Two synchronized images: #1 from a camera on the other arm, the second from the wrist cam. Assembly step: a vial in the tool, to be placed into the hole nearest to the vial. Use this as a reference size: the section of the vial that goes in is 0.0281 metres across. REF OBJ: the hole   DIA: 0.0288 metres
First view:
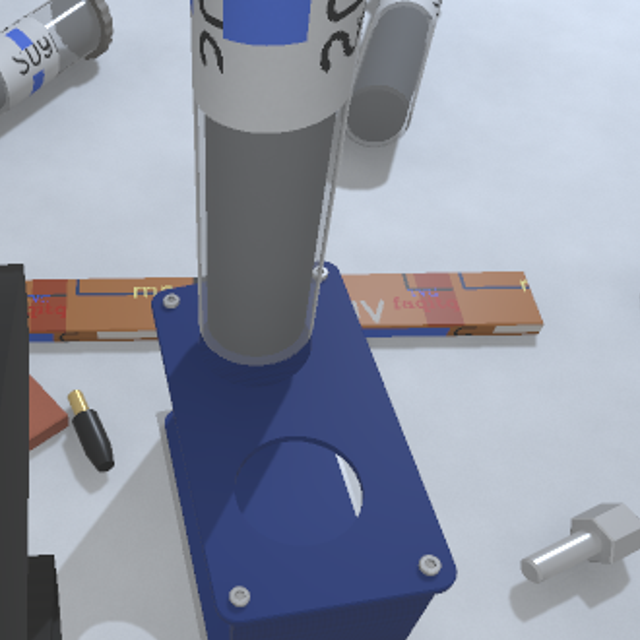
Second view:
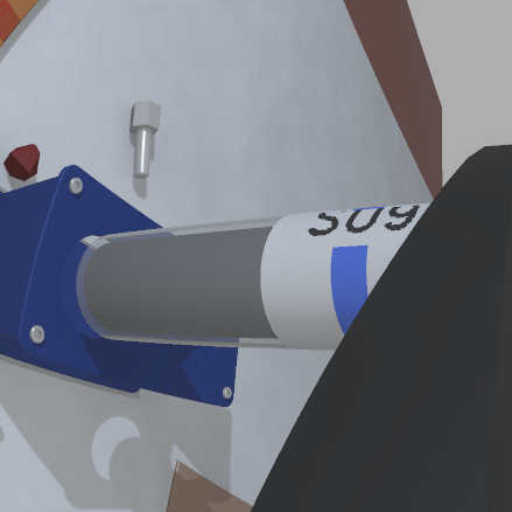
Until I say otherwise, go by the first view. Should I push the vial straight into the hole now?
Yes. It's lined up and straight, so guide it straight in.
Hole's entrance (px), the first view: (254, 341)
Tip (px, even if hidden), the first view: (255, 323)
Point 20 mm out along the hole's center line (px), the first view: (257, 287)
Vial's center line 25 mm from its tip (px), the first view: (260, 249)
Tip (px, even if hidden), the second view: (112, 287)
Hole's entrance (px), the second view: (99, 287)
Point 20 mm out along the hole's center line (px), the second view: (139, 286)
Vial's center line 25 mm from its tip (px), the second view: (168, 285)
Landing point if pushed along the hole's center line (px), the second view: (98, 287)
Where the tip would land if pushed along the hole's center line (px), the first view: (254, 341)
